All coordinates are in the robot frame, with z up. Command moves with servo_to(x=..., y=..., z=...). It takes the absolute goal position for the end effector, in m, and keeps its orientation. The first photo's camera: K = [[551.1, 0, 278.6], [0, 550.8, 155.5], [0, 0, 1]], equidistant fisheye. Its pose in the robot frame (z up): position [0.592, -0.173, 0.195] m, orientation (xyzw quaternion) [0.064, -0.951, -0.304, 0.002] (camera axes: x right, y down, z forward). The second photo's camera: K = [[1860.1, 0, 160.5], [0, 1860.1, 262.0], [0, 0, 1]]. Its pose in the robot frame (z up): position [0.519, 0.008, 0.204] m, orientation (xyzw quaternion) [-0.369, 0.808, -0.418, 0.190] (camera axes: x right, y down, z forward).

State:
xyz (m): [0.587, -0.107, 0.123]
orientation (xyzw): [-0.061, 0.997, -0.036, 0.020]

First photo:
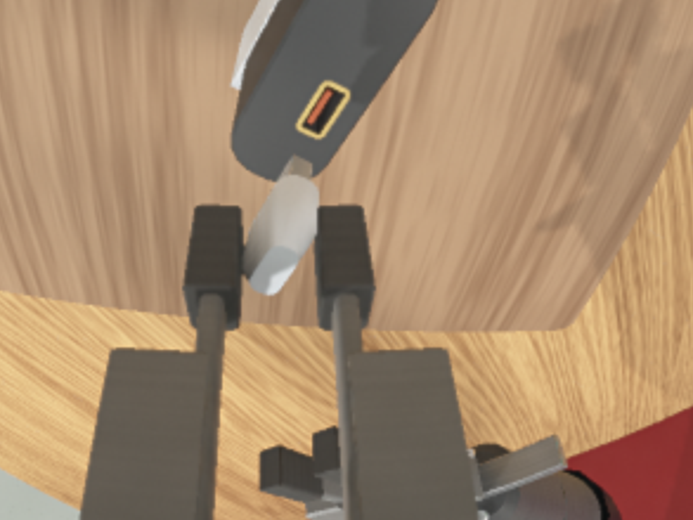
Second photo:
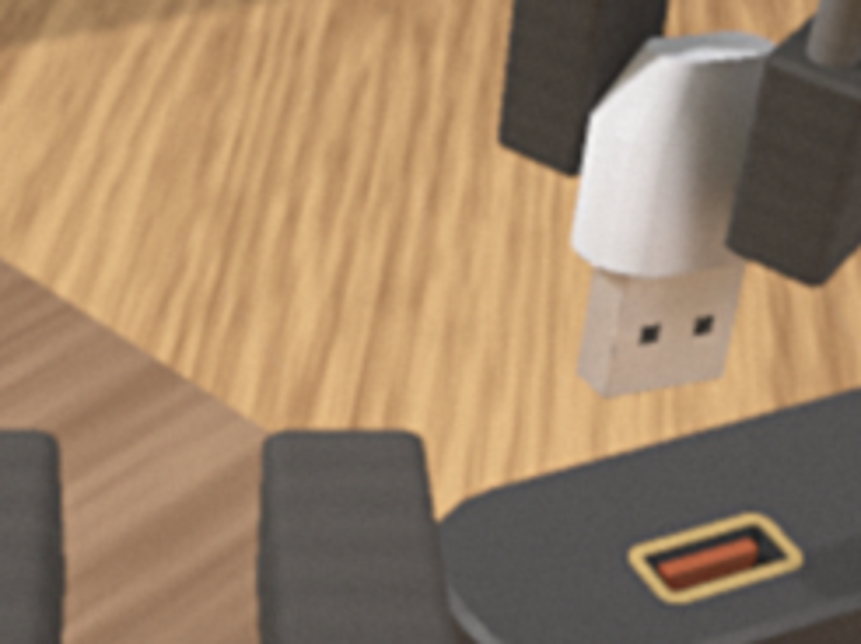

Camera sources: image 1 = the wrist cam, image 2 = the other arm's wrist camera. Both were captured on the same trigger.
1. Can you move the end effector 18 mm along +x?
servo_to(x=0.605, y=-0.107, z=0.123)

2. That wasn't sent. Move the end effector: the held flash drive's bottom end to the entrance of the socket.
servo_to(x=0.580, y=-0.113, z=0.103)

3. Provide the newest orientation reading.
[-0.061, 0.997, -0.036, 0.020]
